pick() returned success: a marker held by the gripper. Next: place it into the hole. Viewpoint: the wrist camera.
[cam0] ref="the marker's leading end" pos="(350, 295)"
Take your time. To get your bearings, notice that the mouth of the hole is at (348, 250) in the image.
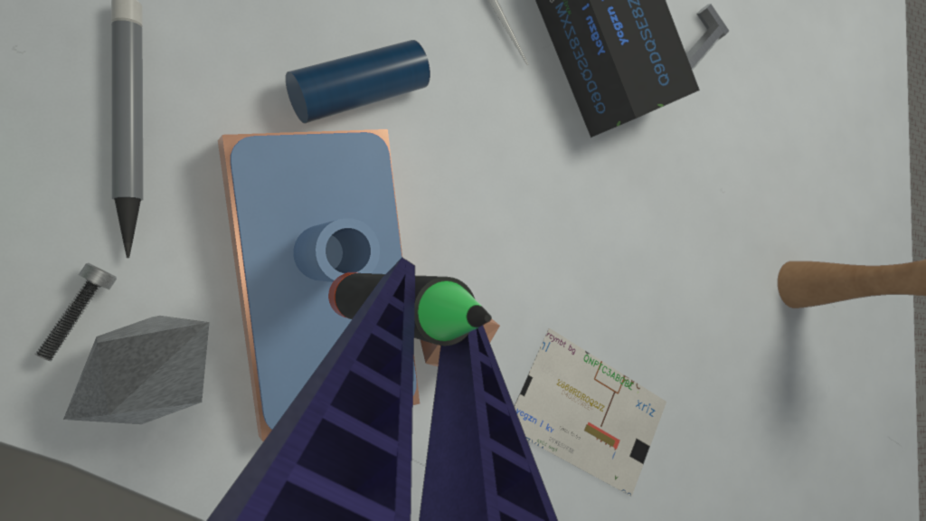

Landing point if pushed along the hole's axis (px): (345, 294)
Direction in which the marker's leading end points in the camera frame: [-0.43, 0.01, 0.90]
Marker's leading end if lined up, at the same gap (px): (353, 250)
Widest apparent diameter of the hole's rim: 46 px
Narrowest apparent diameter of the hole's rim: 45 px
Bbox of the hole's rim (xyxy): [325, 227, 370, 273]
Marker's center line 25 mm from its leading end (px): (373, 299)
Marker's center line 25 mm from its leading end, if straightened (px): (373, 299)

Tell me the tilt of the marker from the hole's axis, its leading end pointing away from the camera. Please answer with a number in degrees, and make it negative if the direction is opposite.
0

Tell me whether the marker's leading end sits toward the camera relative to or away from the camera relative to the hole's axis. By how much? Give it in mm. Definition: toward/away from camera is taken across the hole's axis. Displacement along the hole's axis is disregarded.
0.4 mm toward
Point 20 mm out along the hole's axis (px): (365, 249)
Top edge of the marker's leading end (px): (351, 275)
